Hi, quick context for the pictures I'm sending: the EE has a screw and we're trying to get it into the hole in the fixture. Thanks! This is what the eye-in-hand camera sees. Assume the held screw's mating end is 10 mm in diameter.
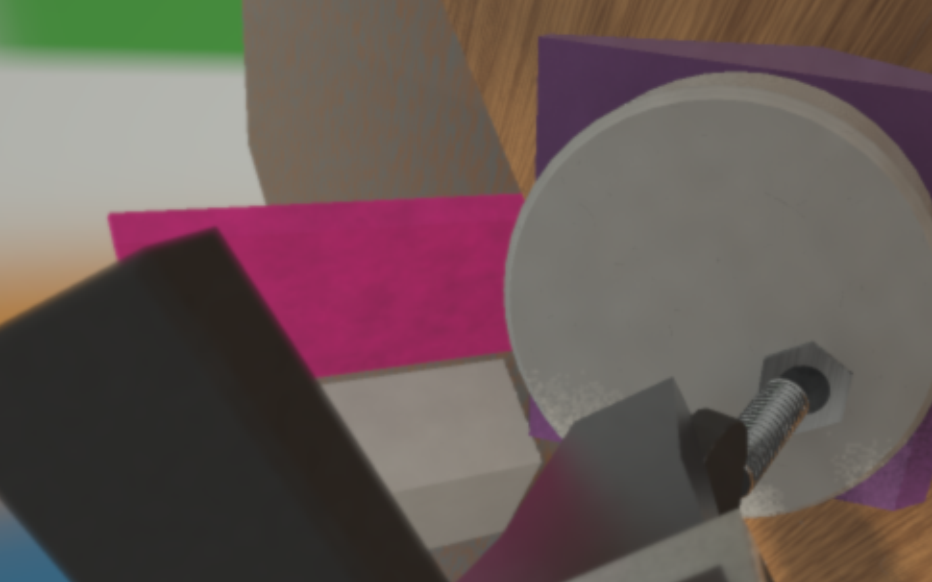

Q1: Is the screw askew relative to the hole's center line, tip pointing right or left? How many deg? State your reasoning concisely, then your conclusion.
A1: Tip at [784, 400]
20 mm back along its center line: [742, 456]
If it were straight, that would be at [772, 450]
The difference has a component of 29.0 px left
At about 5.84 px/mm, that's 29.0 / 5.84 = 5.0 mm
Its rear end leans asin(5.0 / 20) = 14° that way, so its tip points right
=> 14° right

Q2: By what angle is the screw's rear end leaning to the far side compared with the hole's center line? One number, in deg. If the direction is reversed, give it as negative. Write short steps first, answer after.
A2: Tip at [784, 400]
20 mm back along its center line: [742, 456]
If it were straight, that would be at [772, 450]
The difference has a component of 14.4 px to the far side
At about 5.04 px/mm, that's 14.4 / 5.04 = 2.9 mm
Its rear end leans asin(2.9 / 20) = 8° that way, so its tip points to the near side
=> 8
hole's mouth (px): [803, 390]
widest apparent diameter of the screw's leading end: 51 px
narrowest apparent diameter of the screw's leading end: 40 px
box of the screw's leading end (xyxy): [761, 378, 808, 422]
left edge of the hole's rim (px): [776, 384]
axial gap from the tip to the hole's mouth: 3.7 mm
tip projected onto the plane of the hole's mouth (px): [786, 392]
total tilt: 17°
